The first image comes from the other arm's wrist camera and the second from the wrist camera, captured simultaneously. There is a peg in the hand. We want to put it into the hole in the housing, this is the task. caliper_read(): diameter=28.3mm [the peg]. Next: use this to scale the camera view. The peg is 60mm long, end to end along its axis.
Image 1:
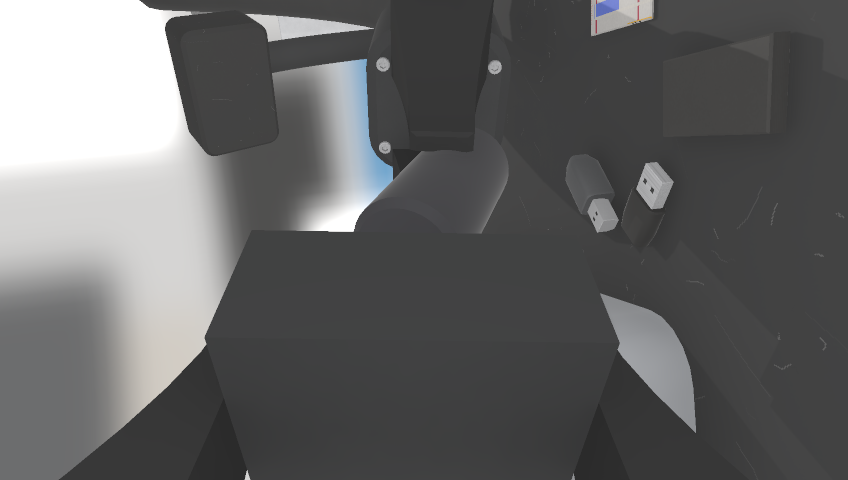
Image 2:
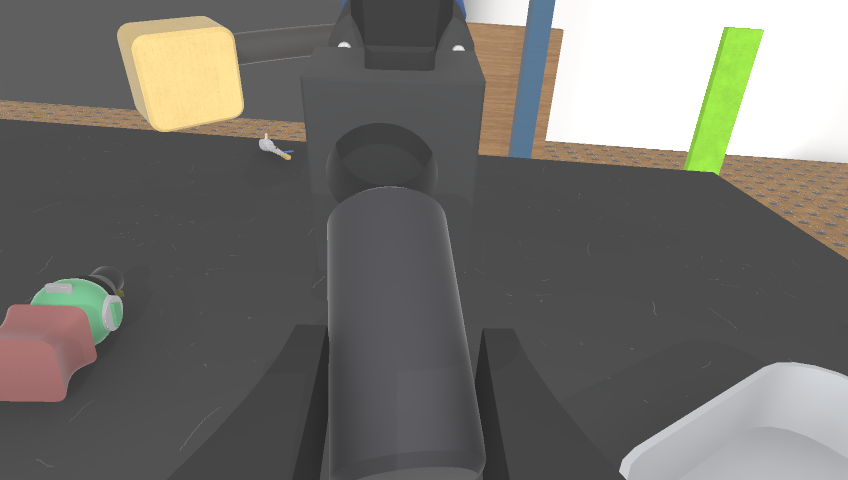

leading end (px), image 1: x=403, y=254
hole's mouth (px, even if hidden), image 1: x=396, y=308
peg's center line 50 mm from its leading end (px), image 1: x=459, y=176
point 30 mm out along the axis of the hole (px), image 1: x=400, y=225
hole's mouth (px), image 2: x=382, y=175
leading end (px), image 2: x=386, y=220
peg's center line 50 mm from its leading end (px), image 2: x=405, y=430
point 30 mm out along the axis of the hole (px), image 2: x=376, y=239
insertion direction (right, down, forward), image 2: [-0.02, -0.59, 0.81]
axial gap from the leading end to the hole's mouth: 20.5 mm
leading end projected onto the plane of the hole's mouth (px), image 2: x=389, y=179
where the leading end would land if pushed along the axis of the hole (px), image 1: x=401, y=314
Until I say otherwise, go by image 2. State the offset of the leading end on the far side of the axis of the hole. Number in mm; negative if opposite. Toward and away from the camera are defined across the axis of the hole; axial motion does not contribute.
0.9
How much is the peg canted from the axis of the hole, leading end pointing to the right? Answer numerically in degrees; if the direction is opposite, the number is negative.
-7
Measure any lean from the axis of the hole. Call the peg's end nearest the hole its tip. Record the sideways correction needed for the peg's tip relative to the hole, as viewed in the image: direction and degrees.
Right, 7°
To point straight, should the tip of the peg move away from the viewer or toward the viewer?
away
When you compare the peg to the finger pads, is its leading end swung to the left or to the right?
left
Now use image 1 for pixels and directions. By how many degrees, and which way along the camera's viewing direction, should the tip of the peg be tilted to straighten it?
5° away from the camera
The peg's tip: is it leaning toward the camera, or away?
toward
